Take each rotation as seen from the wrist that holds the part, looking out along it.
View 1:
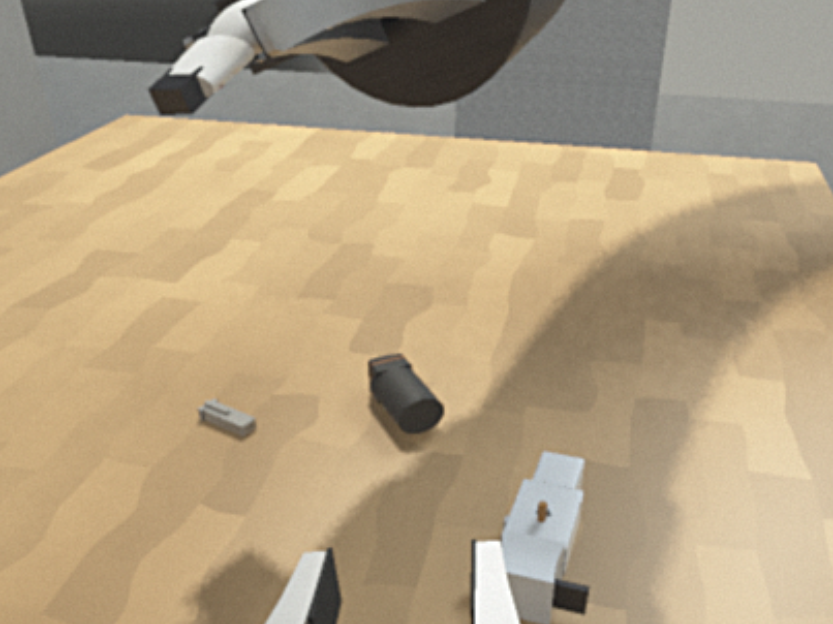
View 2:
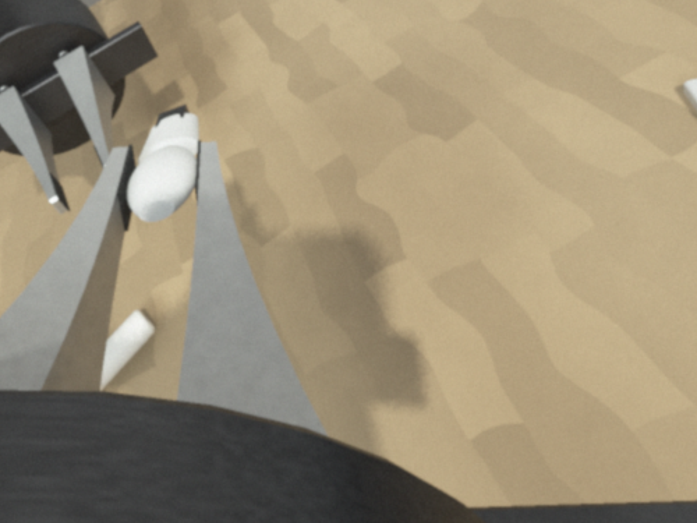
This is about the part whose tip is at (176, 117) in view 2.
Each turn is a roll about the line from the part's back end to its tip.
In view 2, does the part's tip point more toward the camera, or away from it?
Away
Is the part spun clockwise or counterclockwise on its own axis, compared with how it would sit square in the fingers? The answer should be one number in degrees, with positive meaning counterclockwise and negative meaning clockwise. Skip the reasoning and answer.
18
